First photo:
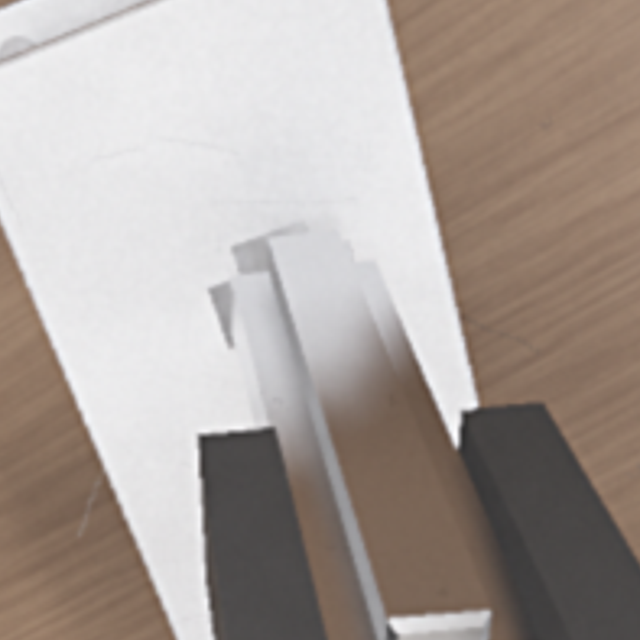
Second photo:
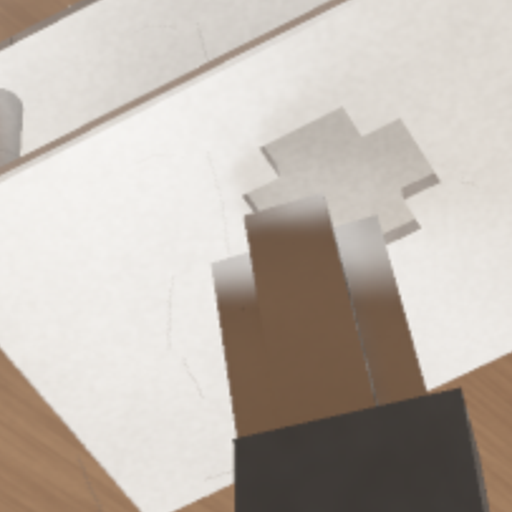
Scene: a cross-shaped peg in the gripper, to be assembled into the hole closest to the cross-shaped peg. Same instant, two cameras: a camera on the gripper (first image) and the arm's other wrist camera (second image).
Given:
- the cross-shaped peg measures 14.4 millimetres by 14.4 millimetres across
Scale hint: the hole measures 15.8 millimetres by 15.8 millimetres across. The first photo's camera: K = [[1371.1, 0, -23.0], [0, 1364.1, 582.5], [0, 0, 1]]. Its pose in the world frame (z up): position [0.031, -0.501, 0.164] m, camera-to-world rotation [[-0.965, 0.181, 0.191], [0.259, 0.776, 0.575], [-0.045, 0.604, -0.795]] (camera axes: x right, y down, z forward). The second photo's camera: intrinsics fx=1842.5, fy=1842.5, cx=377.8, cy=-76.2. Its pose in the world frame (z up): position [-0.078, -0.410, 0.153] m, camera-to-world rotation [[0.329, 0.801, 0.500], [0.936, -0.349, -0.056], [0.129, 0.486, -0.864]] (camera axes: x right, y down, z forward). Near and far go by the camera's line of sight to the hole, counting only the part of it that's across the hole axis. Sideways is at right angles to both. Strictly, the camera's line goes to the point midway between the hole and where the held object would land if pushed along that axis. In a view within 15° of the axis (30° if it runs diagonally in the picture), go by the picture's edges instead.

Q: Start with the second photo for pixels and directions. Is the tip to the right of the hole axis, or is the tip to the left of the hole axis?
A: Left
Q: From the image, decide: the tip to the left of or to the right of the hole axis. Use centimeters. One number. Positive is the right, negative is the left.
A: -0.44
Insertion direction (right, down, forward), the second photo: [-0.13, -0.49, 0.86]
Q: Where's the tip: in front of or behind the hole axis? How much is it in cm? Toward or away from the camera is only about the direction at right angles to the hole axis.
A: 0.01 cm behind
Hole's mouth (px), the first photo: [286, 295]
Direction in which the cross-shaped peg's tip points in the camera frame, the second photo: [-0.17, -0.46, 0.87]
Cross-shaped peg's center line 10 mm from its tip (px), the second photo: [319, 342]
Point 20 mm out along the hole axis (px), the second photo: [370, 342]
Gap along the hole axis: 0.91 cm
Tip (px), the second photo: [302, 264]
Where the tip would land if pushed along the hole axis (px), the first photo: [289, 258]
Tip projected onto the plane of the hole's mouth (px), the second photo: [292, 198]
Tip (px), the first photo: [301, 294]
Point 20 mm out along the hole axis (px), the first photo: [313, 383]
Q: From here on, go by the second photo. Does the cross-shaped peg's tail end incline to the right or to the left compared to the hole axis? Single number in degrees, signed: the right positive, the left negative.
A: 3
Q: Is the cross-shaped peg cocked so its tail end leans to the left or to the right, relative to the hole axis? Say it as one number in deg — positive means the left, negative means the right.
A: -3
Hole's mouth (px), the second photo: [342, 188]
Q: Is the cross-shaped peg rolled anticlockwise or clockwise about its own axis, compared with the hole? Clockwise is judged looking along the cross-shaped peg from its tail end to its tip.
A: Clockwise
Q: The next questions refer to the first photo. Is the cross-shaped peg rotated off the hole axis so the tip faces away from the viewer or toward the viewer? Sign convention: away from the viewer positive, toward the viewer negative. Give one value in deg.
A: -3
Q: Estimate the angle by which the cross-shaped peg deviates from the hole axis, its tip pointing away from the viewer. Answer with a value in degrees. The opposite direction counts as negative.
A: -3
